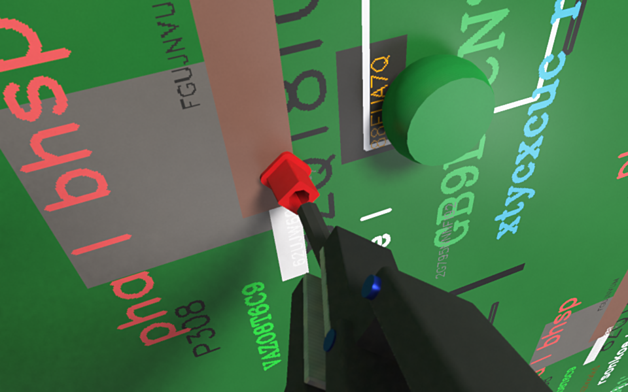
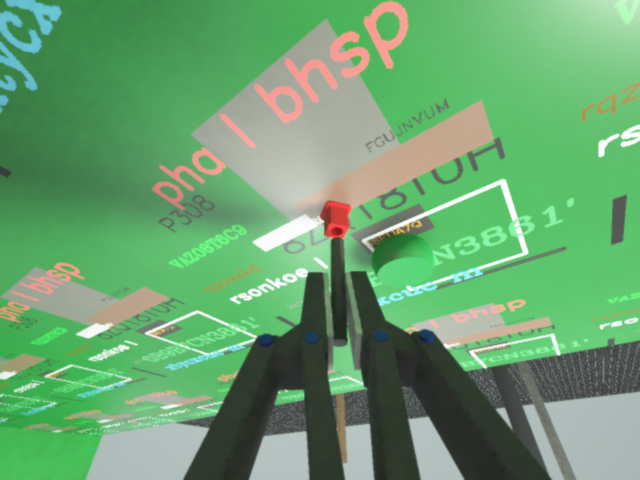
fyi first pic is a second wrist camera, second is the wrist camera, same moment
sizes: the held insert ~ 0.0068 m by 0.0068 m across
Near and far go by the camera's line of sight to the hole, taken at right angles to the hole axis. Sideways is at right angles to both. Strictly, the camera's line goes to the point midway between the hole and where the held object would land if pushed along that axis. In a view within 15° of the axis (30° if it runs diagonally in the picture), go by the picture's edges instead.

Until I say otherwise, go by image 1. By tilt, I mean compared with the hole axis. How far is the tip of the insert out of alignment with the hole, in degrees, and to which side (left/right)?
4 degrees, right

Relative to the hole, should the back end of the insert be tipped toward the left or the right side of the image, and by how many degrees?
Toward the right side, 4 degrees
